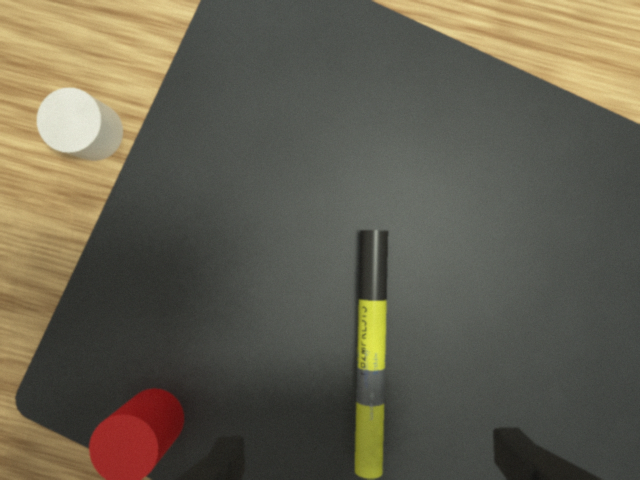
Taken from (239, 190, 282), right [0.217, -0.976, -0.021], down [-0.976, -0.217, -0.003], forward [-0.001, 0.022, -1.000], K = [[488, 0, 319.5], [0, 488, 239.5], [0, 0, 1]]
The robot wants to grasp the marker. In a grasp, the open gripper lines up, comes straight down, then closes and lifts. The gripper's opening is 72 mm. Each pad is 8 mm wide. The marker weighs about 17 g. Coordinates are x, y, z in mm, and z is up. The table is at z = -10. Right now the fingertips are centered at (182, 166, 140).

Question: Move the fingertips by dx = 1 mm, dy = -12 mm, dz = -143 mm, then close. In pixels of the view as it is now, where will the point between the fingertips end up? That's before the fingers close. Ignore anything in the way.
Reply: (369, 348)

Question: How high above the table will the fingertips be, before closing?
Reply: 6 mm

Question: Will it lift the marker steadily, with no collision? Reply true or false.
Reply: true
